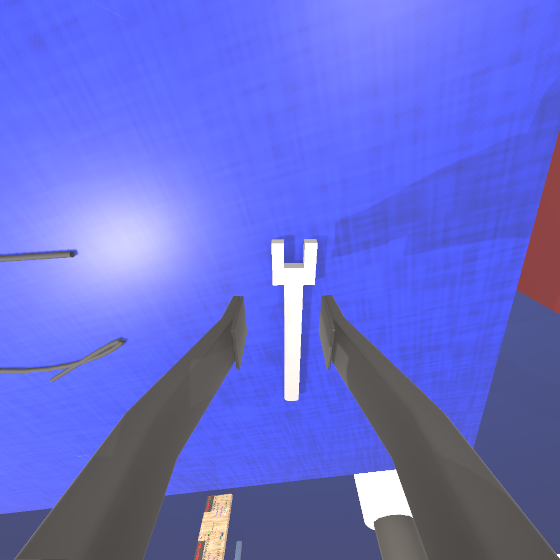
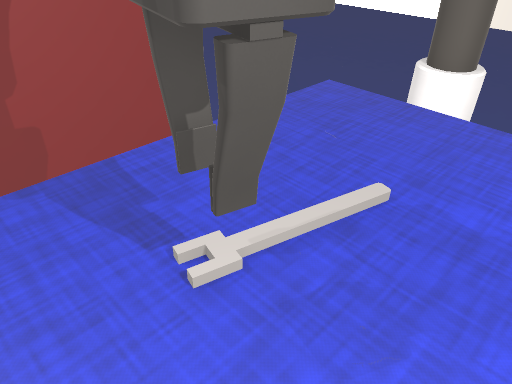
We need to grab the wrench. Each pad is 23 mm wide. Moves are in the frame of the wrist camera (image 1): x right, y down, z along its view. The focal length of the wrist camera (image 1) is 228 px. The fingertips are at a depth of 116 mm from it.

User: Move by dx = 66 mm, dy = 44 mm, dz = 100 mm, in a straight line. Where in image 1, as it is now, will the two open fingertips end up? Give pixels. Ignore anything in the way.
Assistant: (330, 344) and (370, 344)

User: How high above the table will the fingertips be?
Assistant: -7 mm

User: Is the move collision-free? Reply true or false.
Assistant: false
